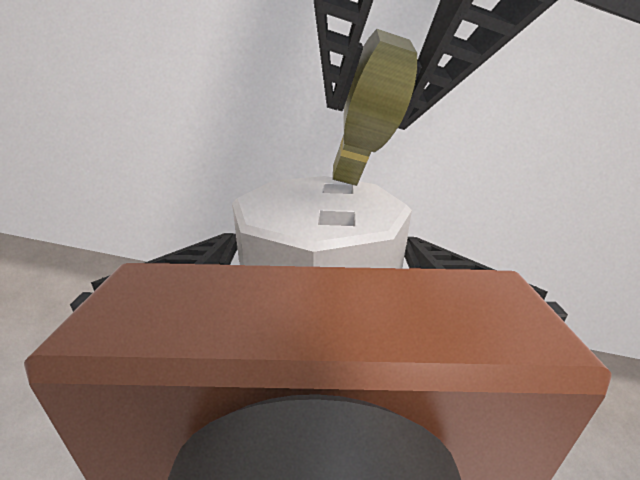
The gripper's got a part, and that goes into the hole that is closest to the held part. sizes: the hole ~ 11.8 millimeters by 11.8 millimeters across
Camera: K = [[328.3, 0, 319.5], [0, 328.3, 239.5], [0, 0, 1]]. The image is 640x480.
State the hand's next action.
Swing the part's rear end 15° left and 16° away from the camera, pivoting on its leading end. Twist it 3° clockwise, as seen from its rear end. Shift the part 0.25 cm left and 0.79 cm toward the camera. Then slide it straight in.

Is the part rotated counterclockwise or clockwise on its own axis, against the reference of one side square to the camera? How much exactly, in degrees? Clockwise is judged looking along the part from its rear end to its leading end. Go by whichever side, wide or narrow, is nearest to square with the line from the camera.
11° counterclockwise

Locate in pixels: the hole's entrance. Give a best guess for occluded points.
[338, 188]

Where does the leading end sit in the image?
[344, 176]

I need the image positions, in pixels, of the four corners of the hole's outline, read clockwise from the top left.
[324, 183], [352, 184], [352, 193], [322, 192]

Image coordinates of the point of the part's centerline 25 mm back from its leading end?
[365, 121]

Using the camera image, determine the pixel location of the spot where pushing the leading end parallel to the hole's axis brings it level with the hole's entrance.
[344, 182]
